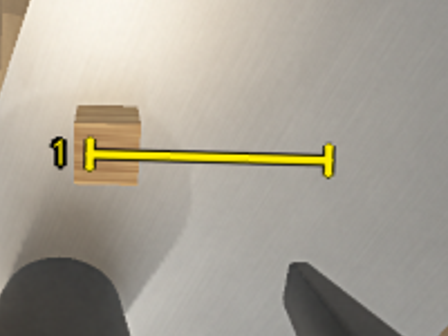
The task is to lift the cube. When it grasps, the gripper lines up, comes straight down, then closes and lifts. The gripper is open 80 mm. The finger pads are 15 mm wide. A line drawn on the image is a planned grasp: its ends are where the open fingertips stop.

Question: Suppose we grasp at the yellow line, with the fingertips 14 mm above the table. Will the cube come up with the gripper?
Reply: No.
